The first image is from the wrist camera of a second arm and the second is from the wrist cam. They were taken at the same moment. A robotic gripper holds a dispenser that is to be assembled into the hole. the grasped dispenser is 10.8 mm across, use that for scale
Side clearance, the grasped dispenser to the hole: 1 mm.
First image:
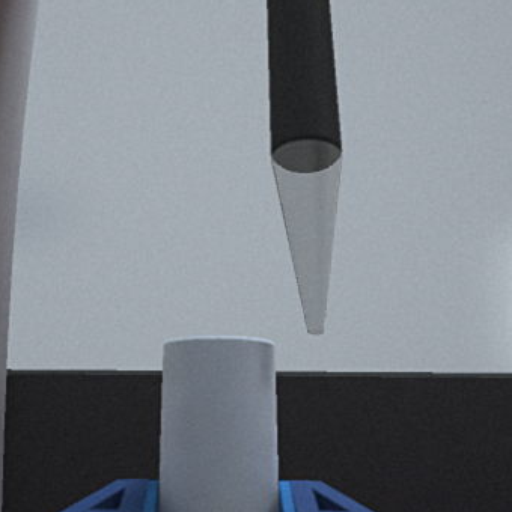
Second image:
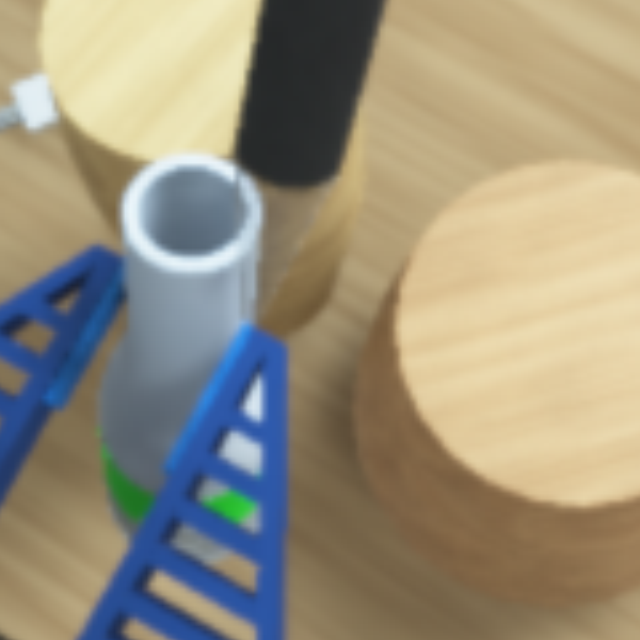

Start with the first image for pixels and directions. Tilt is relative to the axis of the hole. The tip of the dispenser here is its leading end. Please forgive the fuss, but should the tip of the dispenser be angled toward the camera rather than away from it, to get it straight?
No
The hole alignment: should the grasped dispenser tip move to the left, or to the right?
left
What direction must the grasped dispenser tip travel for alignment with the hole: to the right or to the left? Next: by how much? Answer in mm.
left, 13 mm
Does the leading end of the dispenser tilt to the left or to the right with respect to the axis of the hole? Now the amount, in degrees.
0°
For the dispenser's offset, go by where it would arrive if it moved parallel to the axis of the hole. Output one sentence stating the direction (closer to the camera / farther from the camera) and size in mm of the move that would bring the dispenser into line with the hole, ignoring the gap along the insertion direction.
Move it 8 mm farther from the camera.
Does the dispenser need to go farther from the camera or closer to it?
Farther from the camera, by 8 mm.
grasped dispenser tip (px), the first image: [315, 332]
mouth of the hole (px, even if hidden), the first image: [218, 343]
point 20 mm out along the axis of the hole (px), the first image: [219, 208]
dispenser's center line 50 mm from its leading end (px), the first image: [300, 38]
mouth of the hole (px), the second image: [191, 210]
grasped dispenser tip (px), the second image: [250, 318]
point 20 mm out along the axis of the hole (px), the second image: [192, 107]
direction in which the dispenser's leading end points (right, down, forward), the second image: [-0.17, 0.67, 0.73]
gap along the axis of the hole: 0 mm
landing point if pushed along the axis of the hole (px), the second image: [250, 319]
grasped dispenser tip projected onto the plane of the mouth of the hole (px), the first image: [315, 335]
